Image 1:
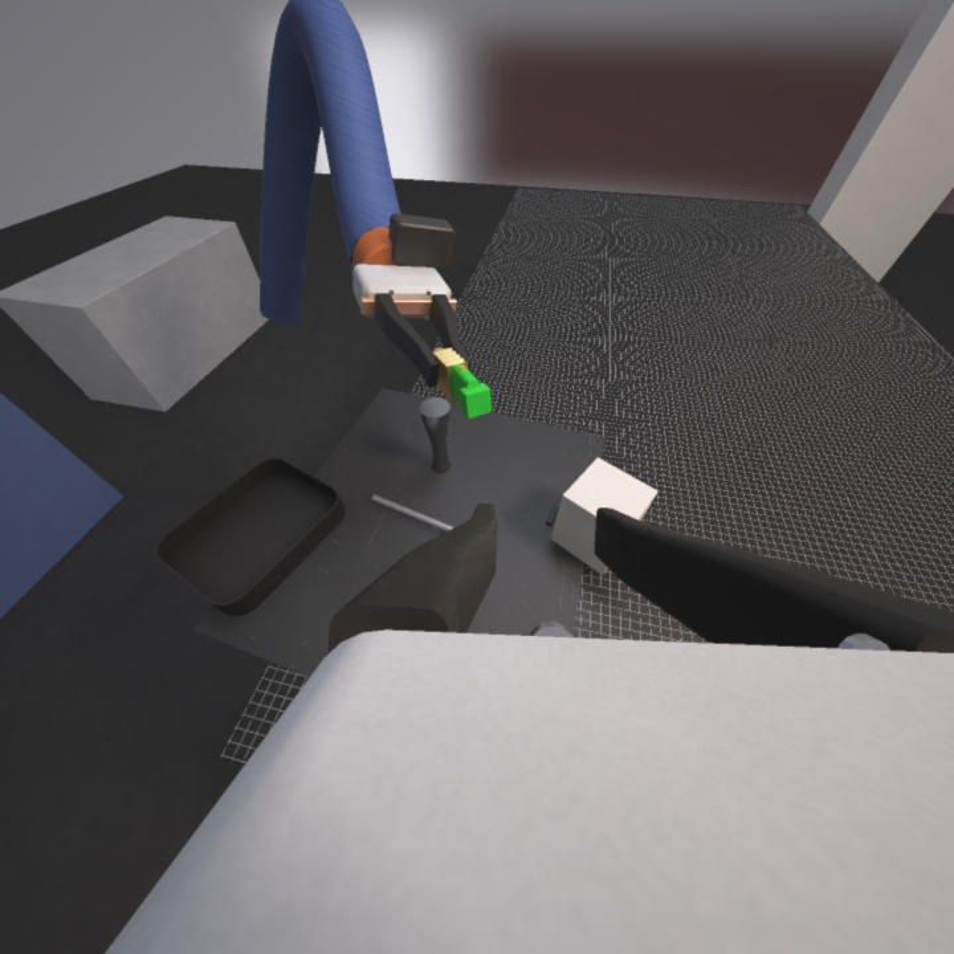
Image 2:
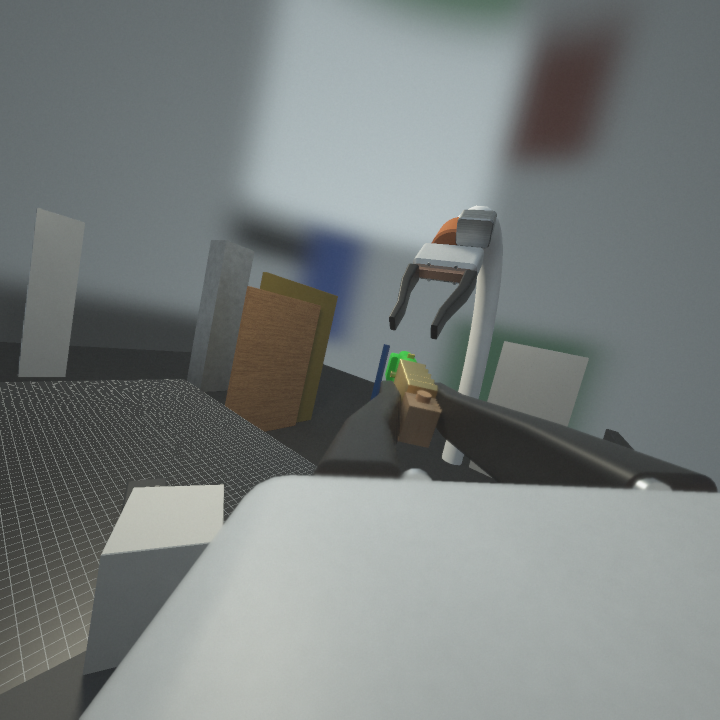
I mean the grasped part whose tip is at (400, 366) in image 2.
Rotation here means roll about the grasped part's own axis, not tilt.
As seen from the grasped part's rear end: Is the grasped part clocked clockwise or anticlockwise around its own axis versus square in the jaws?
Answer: clockwise
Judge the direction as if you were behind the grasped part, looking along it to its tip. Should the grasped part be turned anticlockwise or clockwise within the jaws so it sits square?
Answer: anticlockwise
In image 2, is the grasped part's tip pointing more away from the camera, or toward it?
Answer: away
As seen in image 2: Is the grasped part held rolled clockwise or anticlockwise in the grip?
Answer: clockwise
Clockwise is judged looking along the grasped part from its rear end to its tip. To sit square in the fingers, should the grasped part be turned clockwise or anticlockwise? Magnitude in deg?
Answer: 11.3 deg anticlockwise
